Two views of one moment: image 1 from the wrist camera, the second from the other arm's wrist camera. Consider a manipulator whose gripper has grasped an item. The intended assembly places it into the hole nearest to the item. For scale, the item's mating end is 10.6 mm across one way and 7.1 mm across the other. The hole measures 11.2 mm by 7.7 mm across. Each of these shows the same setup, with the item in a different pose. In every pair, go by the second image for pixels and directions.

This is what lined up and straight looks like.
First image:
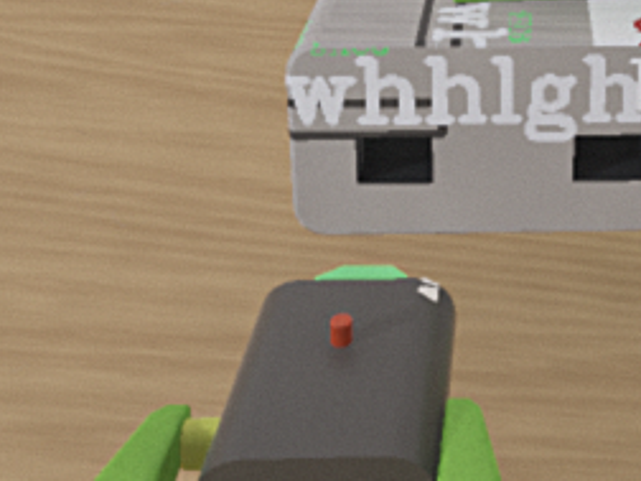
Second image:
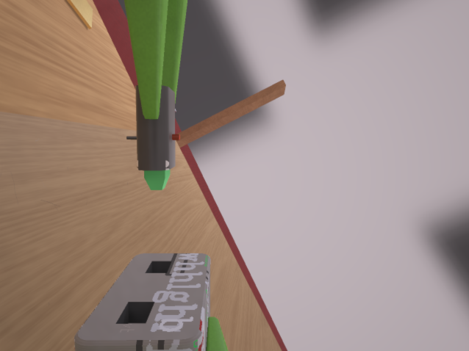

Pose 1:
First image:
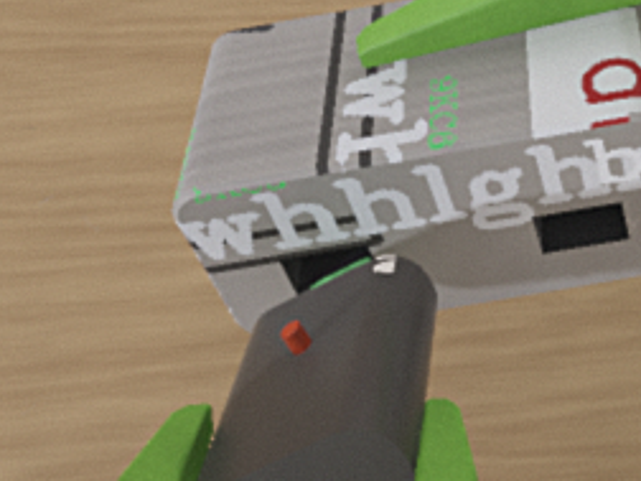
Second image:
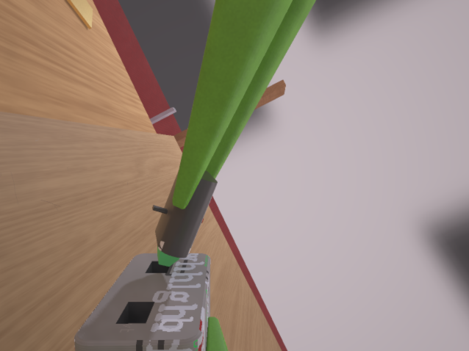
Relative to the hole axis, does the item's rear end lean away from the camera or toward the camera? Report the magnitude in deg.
Toward, 5.8°
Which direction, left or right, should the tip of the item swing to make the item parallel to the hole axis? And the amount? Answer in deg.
Right, 20.8°
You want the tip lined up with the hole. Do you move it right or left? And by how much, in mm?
Left, 1 mm
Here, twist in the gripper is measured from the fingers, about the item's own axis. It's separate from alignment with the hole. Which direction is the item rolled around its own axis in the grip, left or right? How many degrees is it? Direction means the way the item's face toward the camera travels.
Right, 27.7°
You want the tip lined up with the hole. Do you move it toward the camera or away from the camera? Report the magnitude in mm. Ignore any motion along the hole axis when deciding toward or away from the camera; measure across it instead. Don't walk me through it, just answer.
Away, 4 mm
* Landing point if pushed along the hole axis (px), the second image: (163, 270)

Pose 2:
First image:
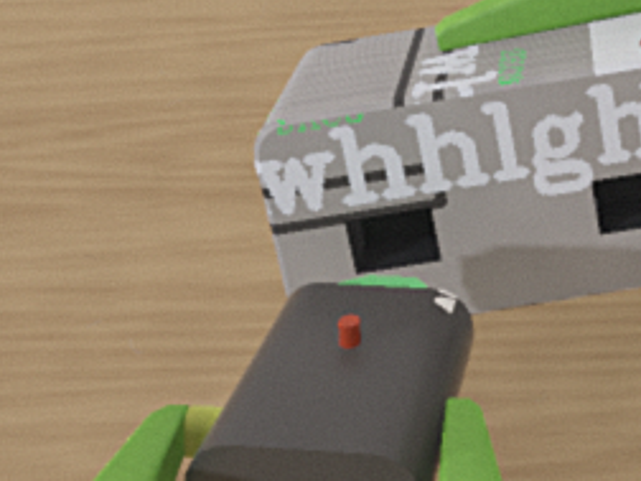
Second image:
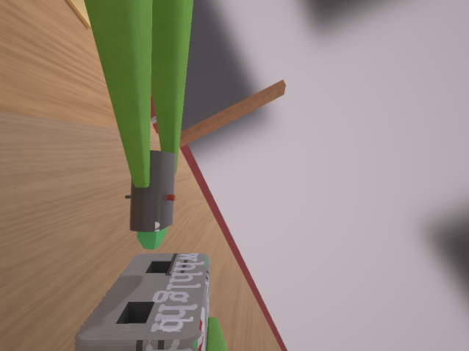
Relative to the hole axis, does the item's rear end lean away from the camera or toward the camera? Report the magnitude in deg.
Away, 5.6°
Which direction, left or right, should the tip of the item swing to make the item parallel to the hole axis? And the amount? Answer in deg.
Right, 2.9°
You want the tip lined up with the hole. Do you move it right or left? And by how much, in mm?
Right, 2 mm
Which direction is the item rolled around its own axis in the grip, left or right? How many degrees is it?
Left, 0.1°
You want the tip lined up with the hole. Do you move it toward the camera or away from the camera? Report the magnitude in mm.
0 mm
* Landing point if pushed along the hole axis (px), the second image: (152, 267)

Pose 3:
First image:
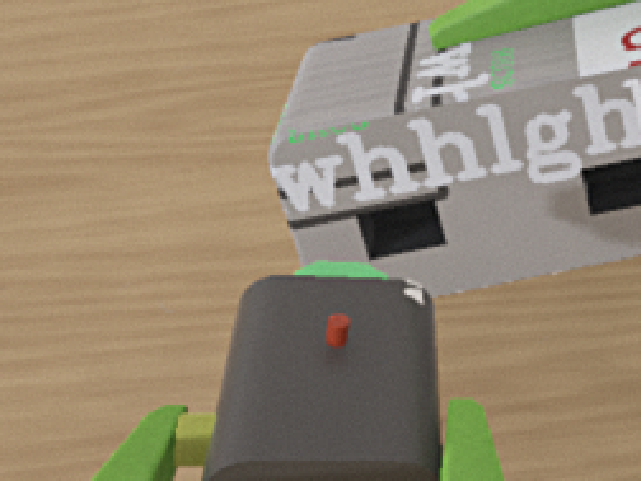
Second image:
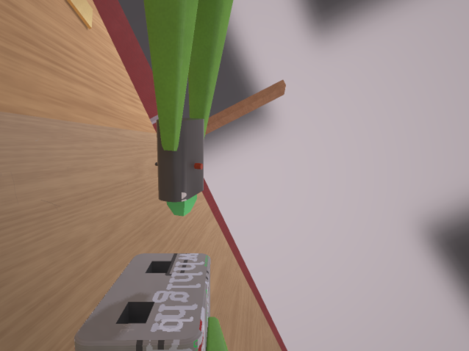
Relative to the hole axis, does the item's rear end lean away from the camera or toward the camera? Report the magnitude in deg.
Toward, 5.8°
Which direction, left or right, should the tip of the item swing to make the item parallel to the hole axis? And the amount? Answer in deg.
Left, 0.5°
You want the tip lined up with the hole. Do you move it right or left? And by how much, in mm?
Left, 9 mm
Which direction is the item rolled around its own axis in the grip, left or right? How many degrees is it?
Left, 8.2°
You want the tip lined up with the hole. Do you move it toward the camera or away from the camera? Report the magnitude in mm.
Toward, 2 mm
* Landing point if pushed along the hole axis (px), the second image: (182, 262)
